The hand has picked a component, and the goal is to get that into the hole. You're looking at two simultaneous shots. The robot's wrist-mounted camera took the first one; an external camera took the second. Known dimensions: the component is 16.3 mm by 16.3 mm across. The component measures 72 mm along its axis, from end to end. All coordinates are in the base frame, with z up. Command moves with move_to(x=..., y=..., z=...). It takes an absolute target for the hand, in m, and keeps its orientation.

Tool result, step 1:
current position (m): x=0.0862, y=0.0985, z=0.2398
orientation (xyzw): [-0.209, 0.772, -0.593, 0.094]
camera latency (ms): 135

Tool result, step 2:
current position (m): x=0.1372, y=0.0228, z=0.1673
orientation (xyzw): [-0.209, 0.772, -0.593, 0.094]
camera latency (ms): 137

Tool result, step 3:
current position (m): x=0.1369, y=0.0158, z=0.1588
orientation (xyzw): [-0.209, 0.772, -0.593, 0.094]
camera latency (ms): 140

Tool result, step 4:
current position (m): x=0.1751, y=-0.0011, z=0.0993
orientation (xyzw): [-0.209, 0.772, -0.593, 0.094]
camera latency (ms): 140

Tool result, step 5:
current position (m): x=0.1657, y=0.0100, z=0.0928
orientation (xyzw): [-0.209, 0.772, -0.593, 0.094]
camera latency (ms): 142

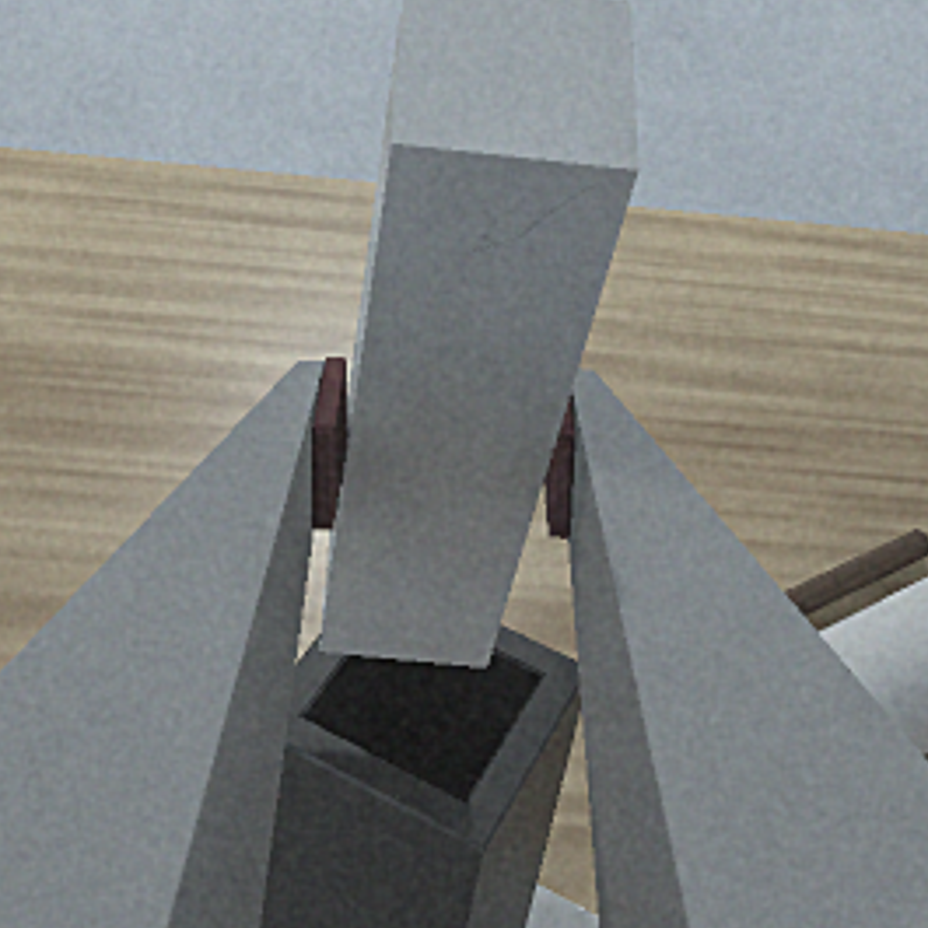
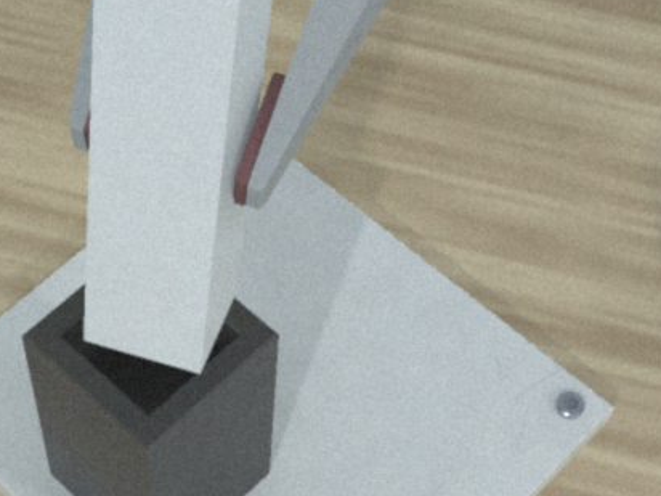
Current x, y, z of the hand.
x=0.1657, y=0.0100, z=0.0928
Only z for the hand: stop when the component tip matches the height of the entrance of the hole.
move_to(x=0.1657, y=0.0100, z=0.0807)
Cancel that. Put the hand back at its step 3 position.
move_to(x=0.1369, y=0.0158, z=0.1588)
